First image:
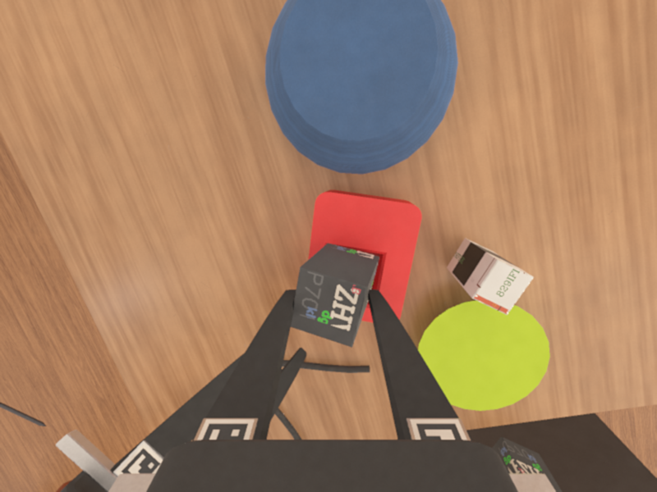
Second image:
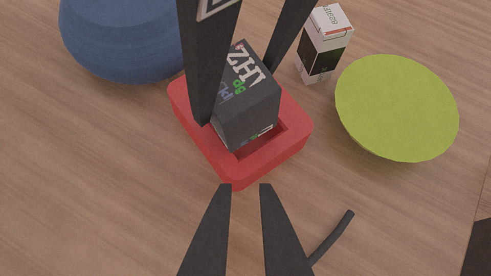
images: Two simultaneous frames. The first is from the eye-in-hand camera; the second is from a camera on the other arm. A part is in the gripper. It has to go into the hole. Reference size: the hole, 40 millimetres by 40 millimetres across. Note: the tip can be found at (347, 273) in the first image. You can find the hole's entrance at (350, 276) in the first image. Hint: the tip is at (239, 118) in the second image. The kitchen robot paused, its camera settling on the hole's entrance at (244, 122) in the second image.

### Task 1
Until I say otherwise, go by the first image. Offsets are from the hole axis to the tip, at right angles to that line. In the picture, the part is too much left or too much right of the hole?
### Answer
Too much left

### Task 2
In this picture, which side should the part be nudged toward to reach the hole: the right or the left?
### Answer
It should be nudged toward the right.

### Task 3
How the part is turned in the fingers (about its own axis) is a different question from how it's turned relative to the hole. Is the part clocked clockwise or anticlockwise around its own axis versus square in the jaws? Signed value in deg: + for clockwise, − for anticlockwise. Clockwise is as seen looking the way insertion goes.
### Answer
12

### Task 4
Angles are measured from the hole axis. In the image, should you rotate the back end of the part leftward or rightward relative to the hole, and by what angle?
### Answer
Rightward, 8°

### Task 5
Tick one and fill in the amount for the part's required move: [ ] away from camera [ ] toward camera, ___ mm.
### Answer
Away from camera, 3.1 mm

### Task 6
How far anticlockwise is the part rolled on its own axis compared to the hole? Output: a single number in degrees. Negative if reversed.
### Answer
-4

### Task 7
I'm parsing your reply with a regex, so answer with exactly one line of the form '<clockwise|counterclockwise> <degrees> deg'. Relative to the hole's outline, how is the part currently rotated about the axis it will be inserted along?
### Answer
clockwise 4 deg

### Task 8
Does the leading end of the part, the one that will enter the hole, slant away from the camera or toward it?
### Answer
toward

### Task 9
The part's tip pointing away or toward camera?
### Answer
toward
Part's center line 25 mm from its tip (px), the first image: (339, 286)
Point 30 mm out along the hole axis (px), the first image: (348, 292)
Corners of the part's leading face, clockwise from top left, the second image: (204, 111), (247, 86), (275, 125), (230, 152)
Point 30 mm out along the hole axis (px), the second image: (247, 99)
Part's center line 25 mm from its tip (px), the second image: (237, 103)
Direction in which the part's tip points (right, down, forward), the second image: [0.04, 0.31, 0.95]
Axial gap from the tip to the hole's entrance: 3.4 mm
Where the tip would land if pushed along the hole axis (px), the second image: (239, 120)
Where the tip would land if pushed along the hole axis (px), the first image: (348, 272)
